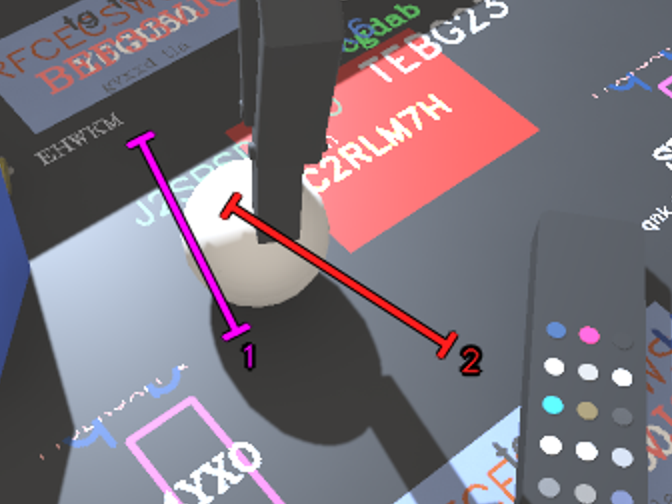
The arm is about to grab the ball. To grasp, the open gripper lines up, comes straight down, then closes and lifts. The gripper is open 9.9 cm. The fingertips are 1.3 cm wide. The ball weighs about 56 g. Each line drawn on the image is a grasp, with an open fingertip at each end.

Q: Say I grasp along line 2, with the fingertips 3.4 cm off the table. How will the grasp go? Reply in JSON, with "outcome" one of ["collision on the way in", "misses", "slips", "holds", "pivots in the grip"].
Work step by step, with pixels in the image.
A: Open fingertips: [230, 205] and [447, 345]
Way in: a finger hits the ball at [224, 176].
Answer: {"outcome": "collision on the way in"}
